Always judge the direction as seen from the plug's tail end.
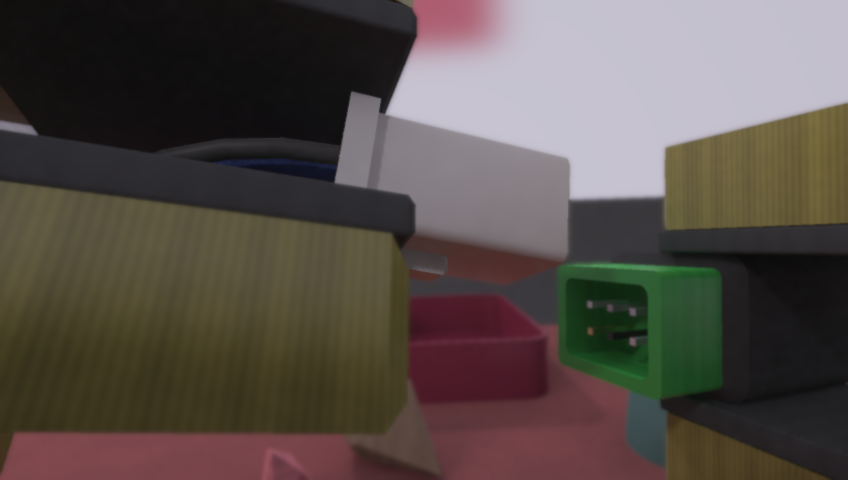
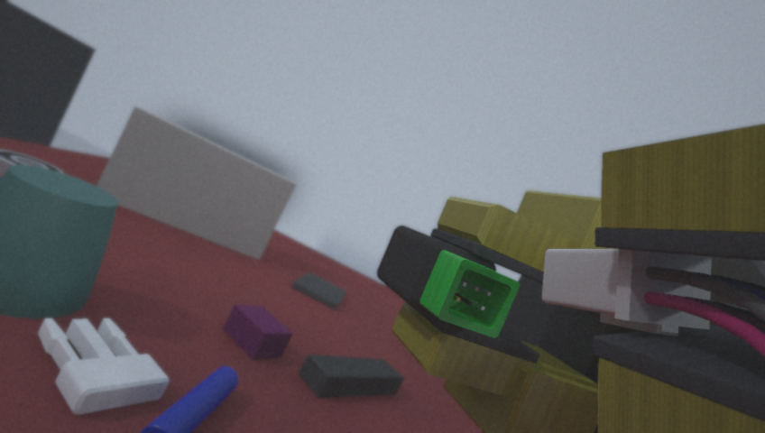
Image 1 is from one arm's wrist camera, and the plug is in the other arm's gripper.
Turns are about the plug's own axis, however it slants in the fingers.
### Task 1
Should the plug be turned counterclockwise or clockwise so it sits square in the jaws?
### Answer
Counterclockwise
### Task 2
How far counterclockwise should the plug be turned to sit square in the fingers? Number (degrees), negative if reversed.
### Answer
8
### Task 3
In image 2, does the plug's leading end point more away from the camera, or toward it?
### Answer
Away
